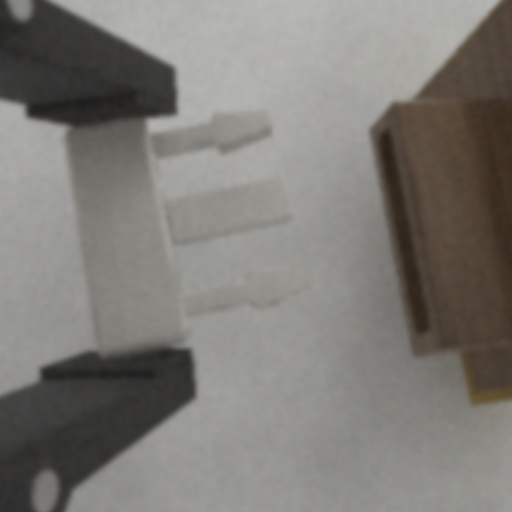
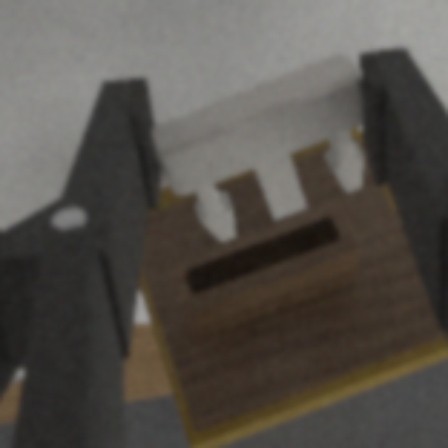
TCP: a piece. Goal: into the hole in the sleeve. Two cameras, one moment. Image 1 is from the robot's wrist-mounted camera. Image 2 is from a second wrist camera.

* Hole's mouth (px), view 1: [402, 228]
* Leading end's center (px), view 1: [288, 198]
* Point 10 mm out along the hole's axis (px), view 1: [351, 232]
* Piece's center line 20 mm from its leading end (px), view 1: [177, 223]
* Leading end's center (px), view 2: [287, 205]
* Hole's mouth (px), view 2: [262, 255]
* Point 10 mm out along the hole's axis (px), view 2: [260, 240]
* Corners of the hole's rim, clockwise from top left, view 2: [182, 270], [331, 215], [342, 239], [191, 296]
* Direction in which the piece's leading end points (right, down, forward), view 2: [0.27, 0.62, 0.74]
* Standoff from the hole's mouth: 20.1 mm
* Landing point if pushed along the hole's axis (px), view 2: [289, 238]
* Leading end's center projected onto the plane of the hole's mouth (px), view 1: [391, 191]

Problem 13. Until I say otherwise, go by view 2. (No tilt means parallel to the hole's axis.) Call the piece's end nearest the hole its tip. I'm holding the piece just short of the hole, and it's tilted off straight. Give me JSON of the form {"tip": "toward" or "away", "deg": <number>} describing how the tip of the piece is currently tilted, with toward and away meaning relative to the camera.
{"tip": "toward", "deg": 11}

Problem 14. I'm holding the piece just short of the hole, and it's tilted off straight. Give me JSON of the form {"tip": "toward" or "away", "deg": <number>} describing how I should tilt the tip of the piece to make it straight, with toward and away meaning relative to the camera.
{"tip": "away", "deg": 11}

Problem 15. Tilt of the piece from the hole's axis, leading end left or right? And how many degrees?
8° right

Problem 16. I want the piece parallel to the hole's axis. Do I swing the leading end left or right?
Left

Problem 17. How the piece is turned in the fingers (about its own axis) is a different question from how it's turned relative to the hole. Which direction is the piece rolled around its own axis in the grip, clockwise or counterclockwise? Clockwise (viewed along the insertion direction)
Counterclockwise

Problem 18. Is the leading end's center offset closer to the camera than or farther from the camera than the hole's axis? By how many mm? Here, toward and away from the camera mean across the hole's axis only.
3.6 mm farther

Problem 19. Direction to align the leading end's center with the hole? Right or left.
Left

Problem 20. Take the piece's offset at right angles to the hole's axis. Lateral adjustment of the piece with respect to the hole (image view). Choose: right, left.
Left

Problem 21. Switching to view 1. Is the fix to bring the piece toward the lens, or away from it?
Toward the lens, 3.6 mm.

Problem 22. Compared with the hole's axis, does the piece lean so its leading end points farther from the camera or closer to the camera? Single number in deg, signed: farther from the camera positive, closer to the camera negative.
-11

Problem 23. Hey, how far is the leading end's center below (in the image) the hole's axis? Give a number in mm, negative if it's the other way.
-6.8

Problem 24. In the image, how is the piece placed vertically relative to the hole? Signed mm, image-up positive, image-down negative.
+6.8 mm

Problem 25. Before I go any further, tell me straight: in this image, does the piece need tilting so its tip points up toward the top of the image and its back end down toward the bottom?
No

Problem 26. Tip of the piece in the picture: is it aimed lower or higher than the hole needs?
higher
